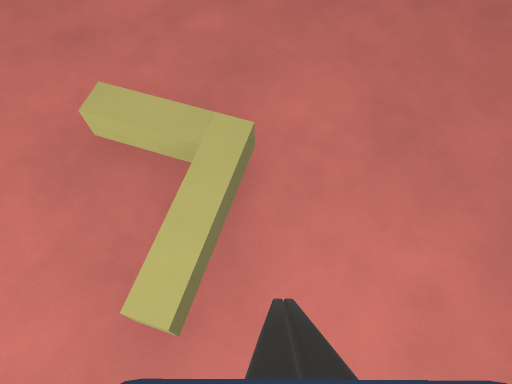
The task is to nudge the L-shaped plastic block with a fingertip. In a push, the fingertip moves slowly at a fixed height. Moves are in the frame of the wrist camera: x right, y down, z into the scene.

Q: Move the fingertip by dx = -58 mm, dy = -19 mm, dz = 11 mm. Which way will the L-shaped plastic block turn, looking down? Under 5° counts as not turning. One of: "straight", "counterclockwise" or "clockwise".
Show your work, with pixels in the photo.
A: The push goes from (283, 305) to (157, 257).
In the photo, it goes mostly left.
The center of mass is at (179, 176). Projected to the push's height, it's at (176, 171).
The push's line passes below the center of mass.
Pushing left, below the center of mass, turns it clockwise.
Answer: clockwise
